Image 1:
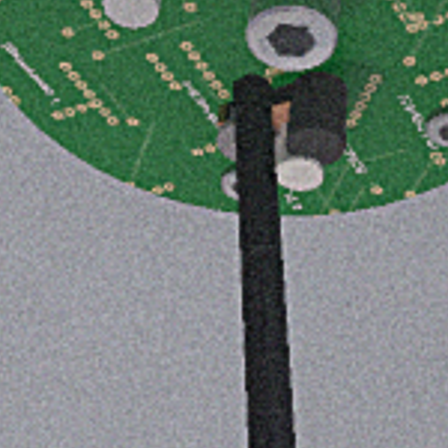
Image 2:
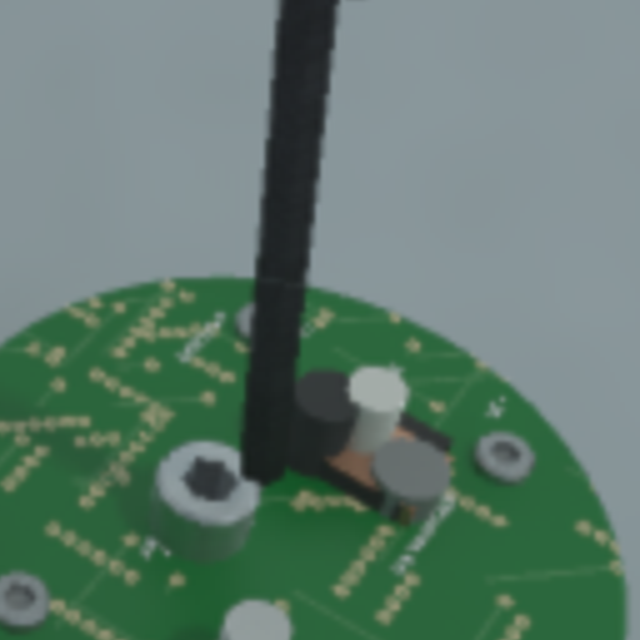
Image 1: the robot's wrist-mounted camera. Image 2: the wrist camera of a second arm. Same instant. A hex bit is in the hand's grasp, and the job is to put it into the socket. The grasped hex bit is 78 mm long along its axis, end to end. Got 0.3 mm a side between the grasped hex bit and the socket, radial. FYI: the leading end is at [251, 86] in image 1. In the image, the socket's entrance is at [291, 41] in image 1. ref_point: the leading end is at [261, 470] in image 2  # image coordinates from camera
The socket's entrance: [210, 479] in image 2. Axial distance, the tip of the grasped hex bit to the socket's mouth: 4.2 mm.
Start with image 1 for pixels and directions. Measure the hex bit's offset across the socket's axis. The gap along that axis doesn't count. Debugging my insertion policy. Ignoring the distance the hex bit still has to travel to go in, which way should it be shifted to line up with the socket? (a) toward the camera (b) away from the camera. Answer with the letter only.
a

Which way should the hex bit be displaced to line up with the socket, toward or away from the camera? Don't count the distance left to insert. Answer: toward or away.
toward
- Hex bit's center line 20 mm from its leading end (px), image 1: [260, 248]
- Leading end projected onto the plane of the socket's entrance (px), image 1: [255, 54]
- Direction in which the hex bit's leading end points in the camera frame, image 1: [0.02, -0.73, 0.68]
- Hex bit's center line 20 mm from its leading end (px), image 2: [280, 284]

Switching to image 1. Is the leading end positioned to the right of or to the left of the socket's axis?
Left

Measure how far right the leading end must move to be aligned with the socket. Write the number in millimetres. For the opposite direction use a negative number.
3.2
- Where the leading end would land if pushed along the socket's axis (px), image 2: [252, 501]
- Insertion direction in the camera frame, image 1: [0.14, -0.77, 0.62]
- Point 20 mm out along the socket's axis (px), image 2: [254, 316]

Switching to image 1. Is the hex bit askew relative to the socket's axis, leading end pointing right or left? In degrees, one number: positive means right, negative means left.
-7.0

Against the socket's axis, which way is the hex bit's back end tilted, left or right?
Right
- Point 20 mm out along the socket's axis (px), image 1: [274, 206]

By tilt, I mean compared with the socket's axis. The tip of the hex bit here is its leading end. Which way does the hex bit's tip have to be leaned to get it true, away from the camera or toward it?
Toward
